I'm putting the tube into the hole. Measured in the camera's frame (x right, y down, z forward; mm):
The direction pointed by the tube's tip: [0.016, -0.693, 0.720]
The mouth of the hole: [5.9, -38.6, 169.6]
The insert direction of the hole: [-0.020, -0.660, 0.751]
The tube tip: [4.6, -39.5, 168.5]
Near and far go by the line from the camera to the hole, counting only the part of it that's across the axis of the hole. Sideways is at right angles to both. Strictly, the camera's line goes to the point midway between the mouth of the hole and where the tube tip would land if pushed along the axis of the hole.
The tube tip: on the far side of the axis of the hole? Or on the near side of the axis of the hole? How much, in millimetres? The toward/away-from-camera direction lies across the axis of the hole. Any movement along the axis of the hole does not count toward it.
2 mm to the near side

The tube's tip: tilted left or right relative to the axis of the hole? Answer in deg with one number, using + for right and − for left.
2

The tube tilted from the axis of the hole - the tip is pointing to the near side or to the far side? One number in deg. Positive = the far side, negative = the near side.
-2

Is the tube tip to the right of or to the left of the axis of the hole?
left
